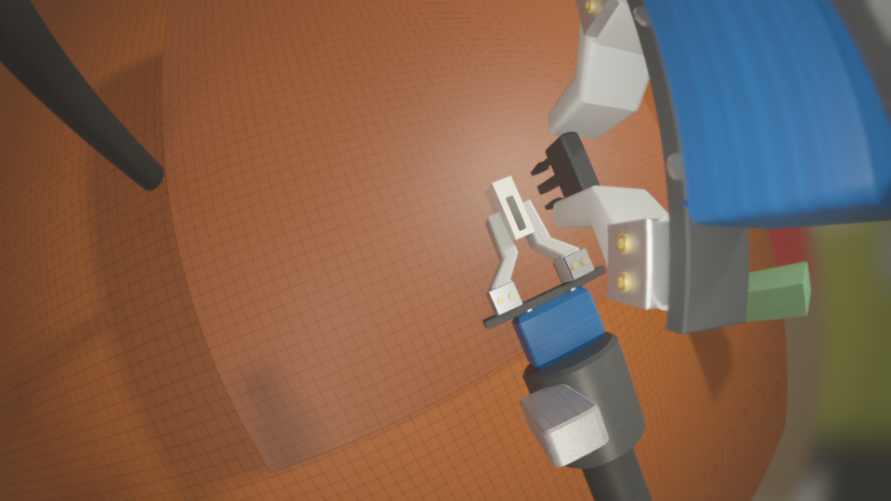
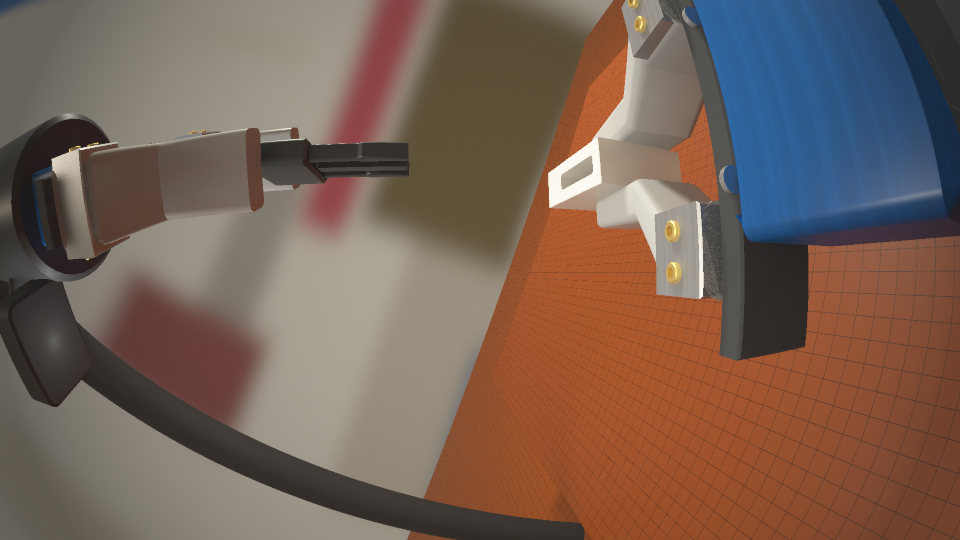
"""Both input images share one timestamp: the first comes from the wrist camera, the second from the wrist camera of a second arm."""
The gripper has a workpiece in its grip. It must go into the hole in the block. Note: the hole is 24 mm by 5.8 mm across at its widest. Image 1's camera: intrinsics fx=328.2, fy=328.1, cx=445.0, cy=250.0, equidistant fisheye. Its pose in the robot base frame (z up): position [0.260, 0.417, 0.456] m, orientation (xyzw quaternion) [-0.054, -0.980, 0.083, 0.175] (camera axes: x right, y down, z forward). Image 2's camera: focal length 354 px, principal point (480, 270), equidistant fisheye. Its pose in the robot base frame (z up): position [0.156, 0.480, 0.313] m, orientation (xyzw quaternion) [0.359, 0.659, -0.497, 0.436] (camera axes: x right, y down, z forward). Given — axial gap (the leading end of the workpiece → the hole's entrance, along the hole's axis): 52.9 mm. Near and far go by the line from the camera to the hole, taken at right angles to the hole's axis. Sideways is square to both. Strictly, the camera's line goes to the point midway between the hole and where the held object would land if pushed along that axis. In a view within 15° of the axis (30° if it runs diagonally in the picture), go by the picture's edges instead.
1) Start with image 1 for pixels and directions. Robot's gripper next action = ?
Move the workpiece 4.3 mm toward the bottom of the picture and 3.3 mm to the near side. Then slide it straight in.

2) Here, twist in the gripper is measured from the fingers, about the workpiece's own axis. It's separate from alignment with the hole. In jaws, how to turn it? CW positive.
+21°

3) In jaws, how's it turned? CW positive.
-21°
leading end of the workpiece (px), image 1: (542, 189)
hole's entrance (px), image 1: (516, 212)
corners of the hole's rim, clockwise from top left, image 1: (505, 197), (512, 194), (527, 228), (519, 231)
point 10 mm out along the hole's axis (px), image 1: (519, 210)
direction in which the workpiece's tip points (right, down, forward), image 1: [-0.03, 0.01, 1.00]
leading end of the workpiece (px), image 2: (408, 161)
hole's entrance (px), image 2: (575, 174)
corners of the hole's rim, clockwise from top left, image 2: (560, 175), (591, 154), (593, 172), (561, 190)
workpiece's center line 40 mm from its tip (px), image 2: (285, 164)
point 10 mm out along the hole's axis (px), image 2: (547, 171)
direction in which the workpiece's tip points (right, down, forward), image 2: [0.98, 0.00, 0.18]
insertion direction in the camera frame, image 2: [0.98, 0.00, 0.18]
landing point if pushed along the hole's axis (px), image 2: (569, 169)
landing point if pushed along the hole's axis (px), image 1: (516, 204)
